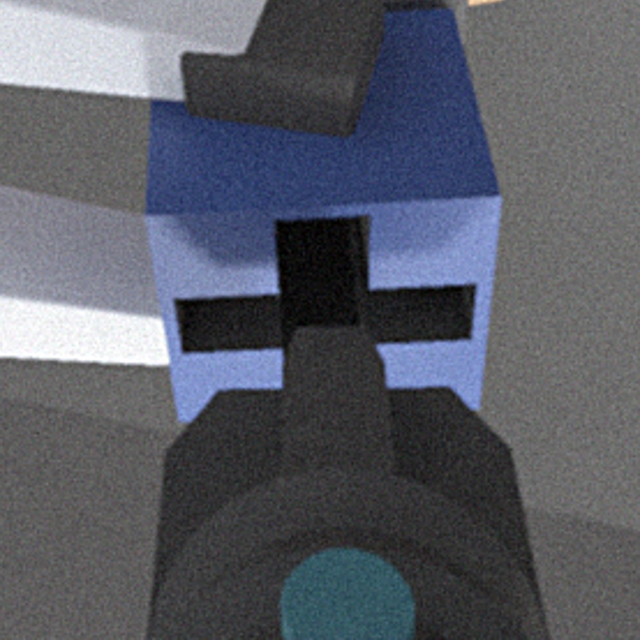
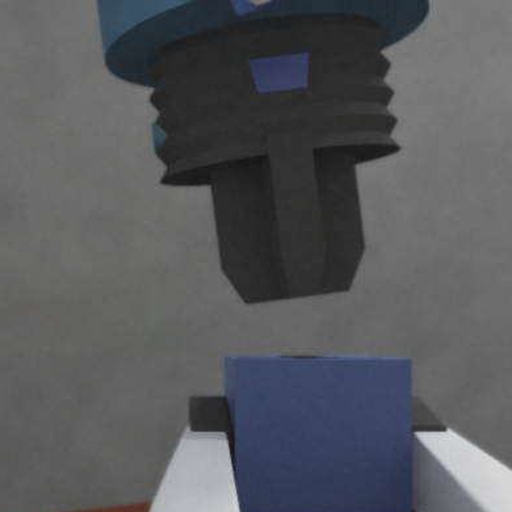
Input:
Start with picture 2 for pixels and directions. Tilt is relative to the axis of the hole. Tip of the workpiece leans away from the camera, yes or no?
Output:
Yes

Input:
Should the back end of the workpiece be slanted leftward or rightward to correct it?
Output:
It should be slanted rightward.

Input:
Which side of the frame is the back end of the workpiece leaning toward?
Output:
Left

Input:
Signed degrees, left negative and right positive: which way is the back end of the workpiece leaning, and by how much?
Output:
-7.0°

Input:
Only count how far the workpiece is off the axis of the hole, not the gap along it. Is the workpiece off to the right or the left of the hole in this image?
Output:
The left

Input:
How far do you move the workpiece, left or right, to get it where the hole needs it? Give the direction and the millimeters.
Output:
2 mm right
